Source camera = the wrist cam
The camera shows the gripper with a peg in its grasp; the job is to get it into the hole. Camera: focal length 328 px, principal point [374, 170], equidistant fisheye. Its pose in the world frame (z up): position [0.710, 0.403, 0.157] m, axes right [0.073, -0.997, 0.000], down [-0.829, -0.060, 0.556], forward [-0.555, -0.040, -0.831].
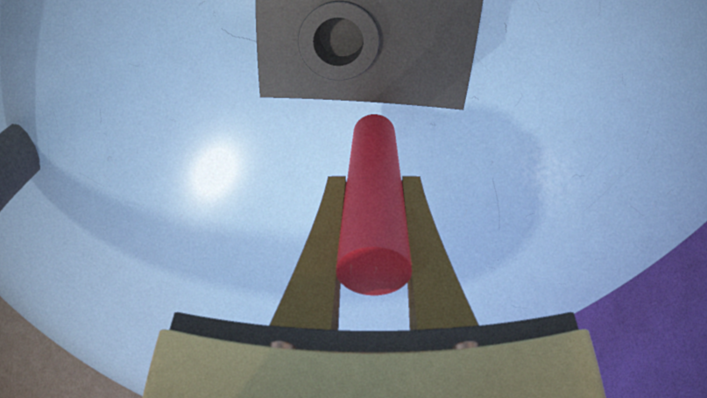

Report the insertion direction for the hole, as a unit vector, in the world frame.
[0.00, 0.00, -1.00]
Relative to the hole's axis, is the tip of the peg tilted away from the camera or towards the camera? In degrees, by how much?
away, 2°
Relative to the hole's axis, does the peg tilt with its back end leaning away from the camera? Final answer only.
no
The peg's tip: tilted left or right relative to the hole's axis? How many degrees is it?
0°
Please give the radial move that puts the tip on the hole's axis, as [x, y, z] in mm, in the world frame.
[35.8, 15.8, 0.0]
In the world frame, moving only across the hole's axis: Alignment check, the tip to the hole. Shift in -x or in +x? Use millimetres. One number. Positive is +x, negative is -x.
35.8
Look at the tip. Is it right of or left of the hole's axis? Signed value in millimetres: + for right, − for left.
18.6
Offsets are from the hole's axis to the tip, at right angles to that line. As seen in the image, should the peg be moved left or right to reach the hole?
Left
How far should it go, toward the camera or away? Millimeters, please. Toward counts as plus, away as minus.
+34.4 mm
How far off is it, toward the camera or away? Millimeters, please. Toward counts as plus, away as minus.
-34.4 mm
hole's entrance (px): [338, 42]
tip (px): [374, 133]
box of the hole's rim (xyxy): [313, 17, 363, 65]
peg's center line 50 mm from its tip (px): [374, 212]
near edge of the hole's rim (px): [341, 17]
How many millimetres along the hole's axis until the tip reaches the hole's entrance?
Can't tell exactly when looking along the axis: about 0 to 10 mm. A side view would settle it.
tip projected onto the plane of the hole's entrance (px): [374, 131]
